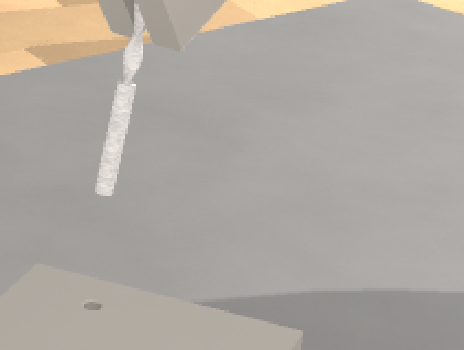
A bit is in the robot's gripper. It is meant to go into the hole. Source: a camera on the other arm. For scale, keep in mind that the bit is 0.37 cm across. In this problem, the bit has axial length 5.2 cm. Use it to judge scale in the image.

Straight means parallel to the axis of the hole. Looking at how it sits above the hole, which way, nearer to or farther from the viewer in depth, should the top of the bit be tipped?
Toward the viewer
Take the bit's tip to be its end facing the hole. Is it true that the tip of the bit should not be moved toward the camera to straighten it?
Yes
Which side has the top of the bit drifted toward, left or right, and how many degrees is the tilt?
Right, 8°
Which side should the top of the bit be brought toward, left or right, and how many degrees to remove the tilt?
Left, 8°
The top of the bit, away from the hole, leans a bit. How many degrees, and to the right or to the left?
8° to the right
